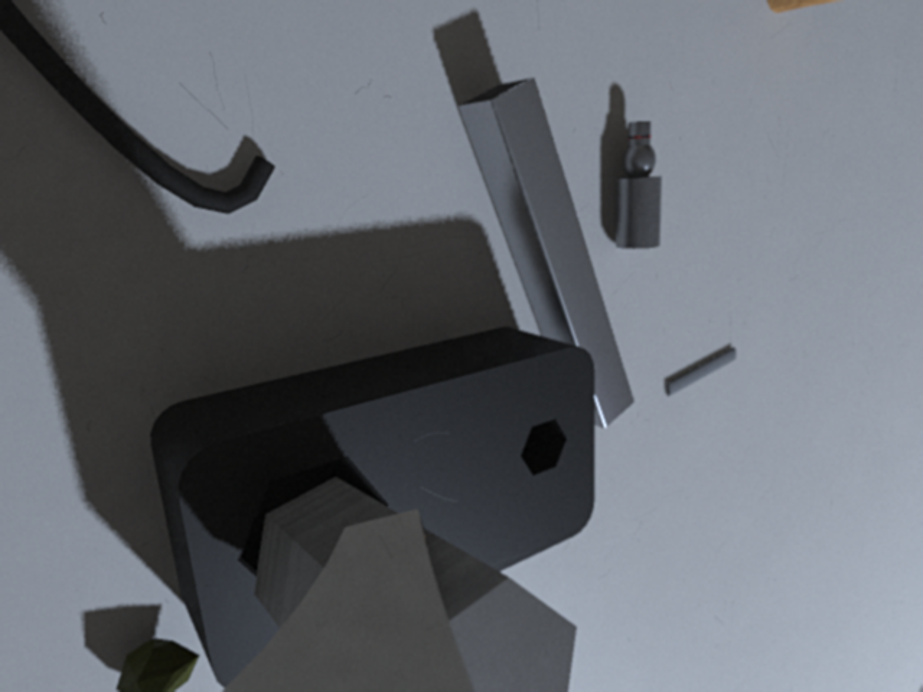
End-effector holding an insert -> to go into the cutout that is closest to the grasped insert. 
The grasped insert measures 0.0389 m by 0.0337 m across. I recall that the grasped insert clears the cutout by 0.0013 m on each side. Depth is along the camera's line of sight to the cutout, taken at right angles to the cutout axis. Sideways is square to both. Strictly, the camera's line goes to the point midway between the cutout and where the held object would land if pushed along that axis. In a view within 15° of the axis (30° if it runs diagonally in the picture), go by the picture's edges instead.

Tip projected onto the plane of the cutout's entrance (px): (309, 533)
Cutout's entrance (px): (317, 530)
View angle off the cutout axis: 35°
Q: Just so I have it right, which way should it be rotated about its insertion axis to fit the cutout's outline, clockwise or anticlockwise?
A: Clockwise
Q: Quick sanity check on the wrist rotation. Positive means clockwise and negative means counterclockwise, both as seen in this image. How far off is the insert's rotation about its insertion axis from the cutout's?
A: -11°
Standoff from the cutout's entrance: 10.9 mm
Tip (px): (324, 551)
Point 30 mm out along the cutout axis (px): (365, 584)
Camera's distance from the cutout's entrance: 19.1 cm
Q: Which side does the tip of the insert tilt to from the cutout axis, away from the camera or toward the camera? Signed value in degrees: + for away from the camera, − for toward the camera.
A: +8
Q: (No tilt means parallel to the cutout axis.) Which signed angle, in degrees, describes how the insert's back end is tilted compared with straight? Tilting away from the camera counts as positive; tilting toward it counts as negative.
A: -8°
